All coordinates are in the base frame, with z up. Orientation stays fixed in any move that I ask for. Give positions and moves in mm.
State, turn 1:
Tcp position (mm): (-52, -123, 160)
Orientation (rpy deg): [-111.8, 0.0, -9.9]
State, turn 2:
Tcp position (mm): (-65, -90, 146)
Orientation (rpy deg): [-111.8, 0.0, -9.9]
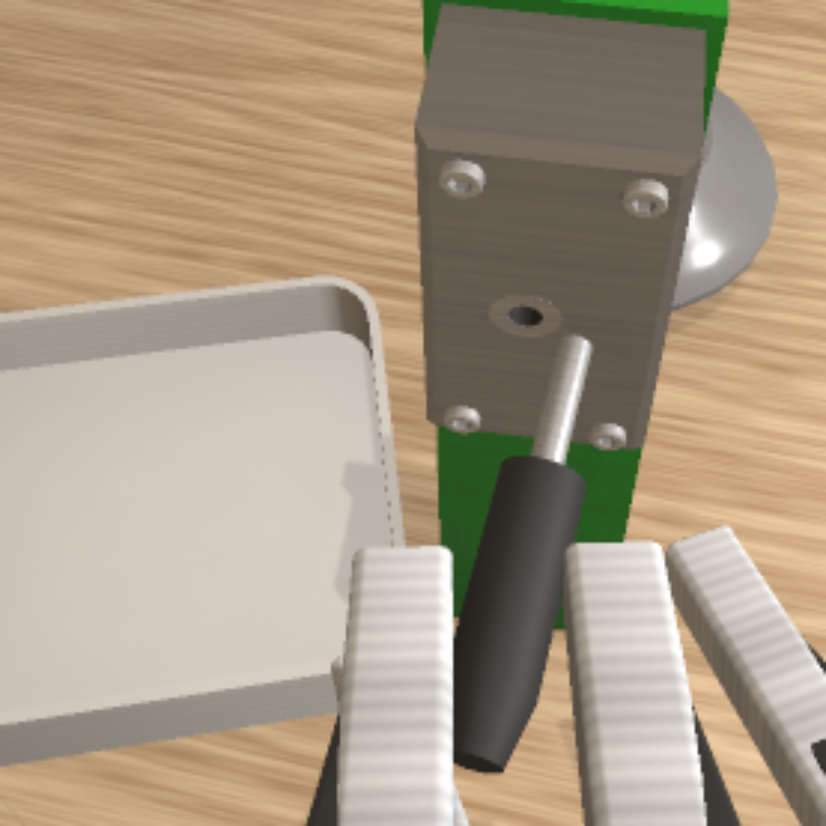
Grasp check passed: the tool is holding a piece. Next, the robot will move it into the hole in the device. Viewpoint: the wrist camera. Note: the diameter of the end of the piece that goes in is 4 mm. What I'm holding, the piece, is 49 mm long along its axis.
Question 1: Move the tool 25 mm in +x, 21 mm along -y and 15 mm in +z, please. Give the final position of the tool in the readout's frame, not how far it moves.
(-40, -111, 161)
